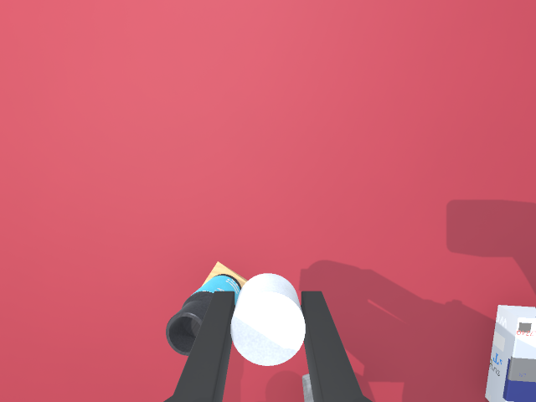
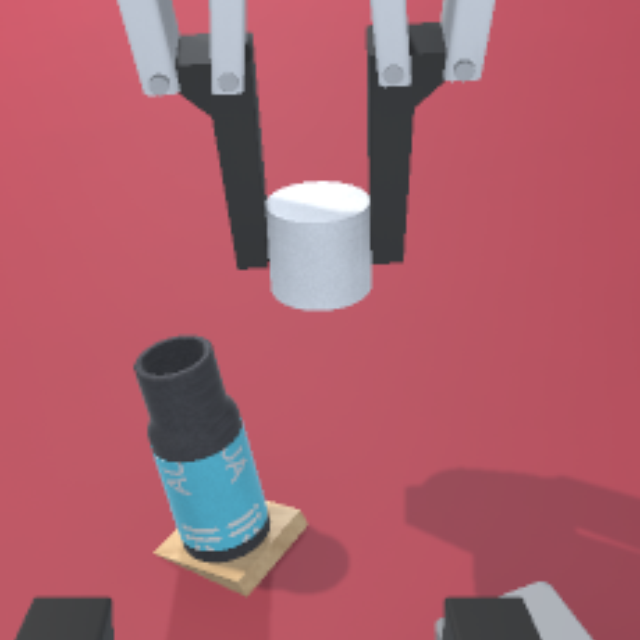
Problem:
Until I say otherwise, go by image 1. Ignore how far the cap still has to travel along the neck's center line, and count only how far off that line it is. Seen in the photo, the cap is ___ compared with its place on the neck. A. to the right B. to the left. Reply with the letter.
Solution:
A
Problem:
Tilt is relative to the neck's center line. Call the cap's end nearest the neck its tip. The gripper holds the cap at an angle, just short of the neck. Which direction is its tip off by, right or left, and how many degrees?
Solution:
Left, 9 degrees
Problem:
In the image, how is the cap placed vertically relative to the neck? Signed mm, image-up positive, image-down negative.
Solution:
+17 mm
